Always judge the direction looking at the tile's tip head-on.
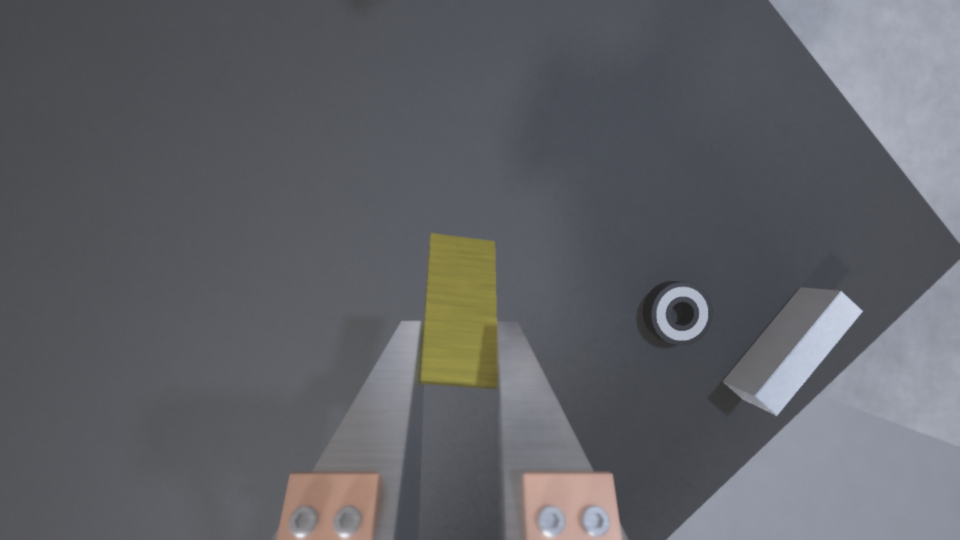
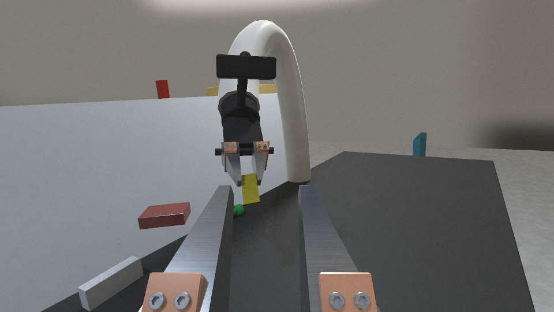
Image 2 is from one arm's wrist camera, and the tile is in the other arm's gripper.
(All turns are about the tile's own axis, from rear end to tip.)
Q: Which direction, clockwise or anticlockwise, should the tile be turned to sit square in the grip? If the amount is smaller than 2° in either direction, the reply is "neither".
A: Clockwise
